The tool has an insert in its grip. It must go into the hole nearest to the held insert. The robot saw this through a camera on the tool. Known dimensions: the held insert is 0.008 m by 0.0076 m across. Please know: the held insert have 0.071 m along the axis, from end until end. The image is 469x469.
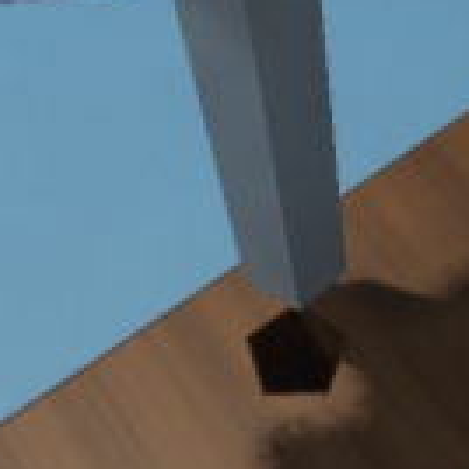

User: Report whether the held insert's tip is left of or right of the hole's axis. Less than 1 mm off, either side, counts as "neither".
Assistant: right
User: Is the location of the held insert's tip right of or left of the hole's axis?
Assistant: right
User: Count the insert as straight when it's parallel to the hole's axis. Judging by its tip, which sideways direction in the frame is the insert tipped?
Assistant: Left
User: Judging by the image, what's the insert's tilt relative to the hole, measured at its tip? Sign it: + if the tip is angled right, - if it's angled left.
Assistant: -2°
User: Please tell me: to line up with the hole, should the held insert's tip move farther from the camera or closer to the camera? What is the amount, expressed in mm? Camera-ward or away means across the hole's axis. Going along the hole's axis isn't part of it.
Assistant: 3.1 mm closer
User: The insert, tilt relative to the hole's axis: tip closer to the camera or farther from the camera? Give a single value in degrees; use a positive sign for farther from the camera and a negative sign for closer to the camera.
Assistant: 4
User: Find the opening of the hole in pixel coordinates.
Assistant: [297, 351]
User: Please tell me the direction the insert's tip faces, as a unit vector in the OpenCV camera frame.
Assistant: [0.04, 0.43, 0.90]
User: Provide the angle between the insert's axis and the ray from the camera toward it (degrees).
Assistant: 22
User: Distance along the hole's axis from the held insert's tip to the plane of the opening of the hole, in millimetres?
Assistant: 9.6 mm
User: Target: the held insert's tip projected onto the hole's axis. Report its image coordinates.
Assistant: [283, 304]
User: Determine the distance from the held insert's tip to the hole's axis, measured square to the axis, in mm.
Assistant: 3.6
